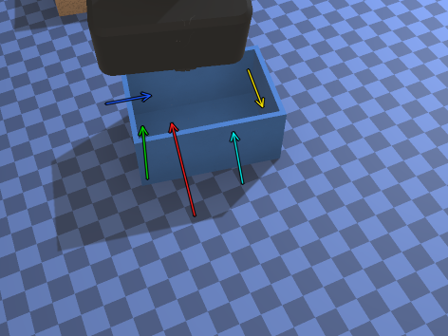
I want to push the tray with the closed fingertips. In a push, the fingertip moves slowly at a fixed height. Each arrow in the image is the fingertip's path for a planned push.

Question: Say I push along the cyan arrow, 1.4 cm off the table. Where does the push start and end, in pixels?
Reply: From (242, 183) to (233, 132)

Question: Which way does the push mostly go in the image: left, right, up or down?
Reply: up

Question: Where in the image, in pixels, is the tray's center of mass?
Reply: (200, 118)

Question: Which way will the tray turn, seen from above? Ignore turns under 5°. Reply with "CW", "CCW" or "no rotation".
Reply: CCW
